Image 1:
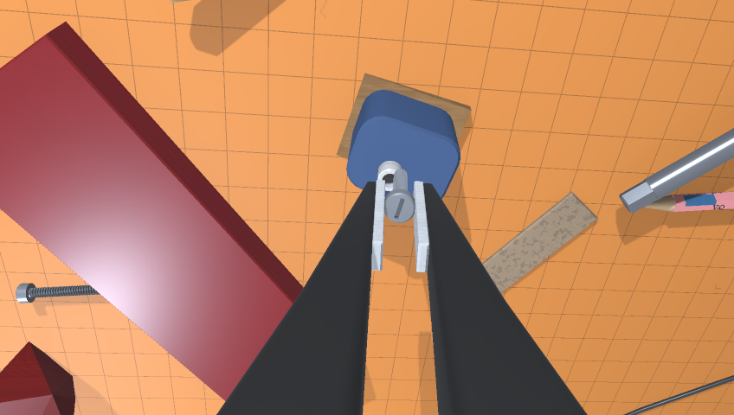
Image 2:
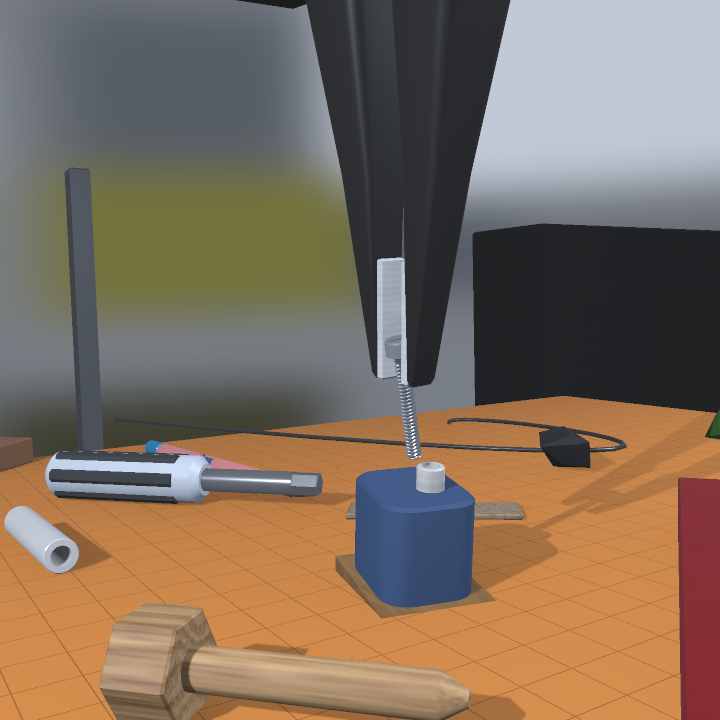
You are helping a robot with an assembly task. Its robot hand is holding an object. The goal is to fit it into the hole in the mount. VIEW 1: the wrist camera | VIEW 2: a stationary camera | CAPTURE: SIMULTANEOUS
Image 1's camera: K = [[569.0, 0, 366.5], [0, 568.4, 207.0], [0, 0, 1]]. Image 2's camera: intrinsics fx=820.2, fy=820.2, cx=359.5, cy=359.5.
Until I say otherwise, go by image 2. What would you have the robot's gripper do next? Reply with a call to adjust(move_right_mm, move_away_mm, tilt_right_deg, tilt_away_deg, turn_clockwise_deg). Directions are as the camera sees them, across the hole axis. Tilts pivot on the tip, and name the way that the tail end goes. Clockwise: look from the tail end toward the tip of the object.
adjust(4.4, -0.1, 8, 9, 0)
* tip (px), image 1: (400,174)
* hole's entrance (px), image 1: (390,180)
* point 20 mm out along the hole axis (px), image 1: (389,214)
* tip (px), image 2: (414,456)
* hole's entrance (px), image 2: (430,465)
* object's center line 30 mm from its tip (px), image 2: (400,348)
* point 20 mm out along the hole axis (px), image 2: (433,390)
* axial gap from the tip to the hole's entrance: 2.2 mm
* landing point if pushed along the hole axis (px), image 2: (414,464)
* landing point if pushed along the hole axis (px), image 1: (400,171)
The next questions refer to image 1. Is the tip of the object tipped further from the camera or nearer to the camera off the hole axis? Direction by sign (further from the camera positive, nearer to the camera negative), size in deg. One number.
12
